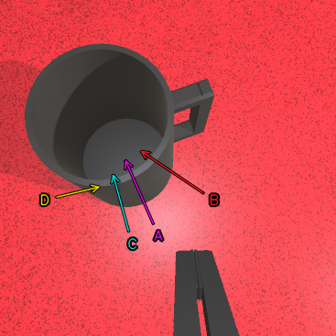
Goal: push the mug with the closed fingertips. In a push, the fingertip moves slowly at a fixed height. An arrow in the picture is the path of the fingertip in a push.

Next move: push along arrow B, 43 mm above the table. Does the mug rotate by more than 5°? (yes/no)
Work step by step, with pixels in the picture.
The push goes from (203, 193) to (141, 151).
In the picture, it goes mostly left.
The center of mass is at (125, 143).
The push's line passes through the center of mass.
Pushing left, through the center of mass, slides it with almost no turn.
Answer: no
